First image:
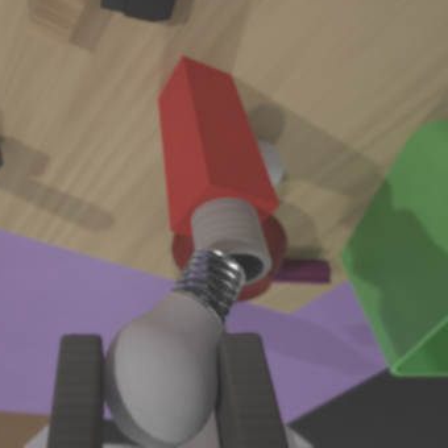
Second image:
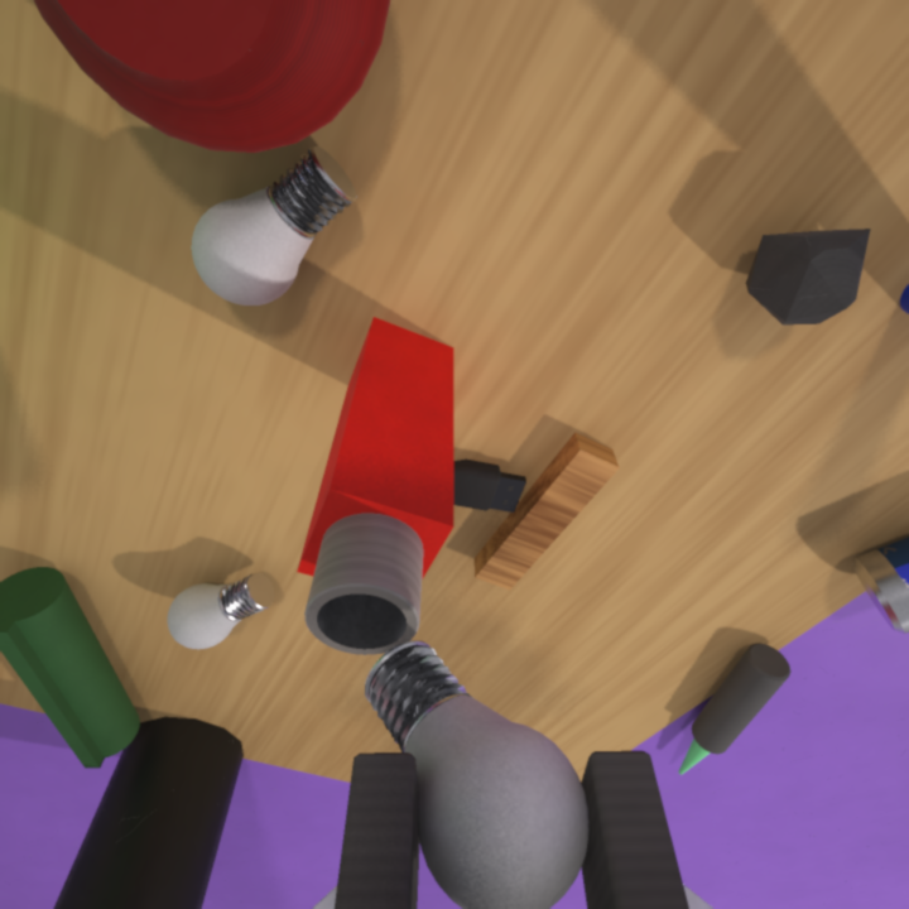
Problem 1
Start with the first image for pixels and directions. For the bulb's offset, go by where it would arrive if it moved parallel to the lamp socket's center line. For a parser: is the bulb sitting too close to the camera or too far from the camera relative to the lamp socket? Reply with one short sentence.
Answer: It is too close to the camera.

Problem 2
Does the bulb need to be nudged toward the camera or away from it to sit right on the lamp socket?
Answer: Away from it

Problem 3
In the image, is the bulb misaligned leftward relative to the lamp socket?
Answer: Yes

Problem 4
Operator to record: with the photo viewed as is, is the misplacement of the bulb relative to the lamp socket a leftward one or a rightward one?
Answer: Leftward

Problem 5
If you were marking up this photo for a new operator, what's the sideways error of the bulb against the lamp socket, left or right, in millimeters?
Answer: Left, 4 mm

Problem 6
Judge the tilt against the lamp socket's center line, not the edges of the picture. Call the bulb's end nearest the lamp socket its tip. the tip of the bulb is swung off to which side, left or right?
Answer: right
